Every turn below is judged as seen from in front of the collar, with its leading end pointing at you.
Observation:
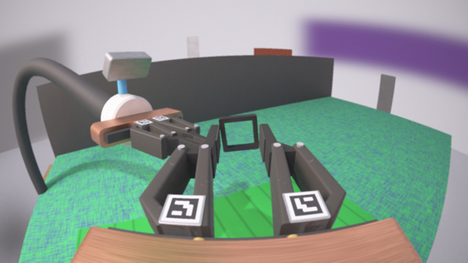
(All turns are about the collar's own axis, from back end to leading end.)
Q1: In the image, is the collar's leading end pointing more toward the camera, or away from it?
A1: away
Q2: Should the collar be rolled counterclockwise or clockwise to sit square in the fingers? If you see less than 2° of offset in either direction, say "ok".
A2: counterclockwise
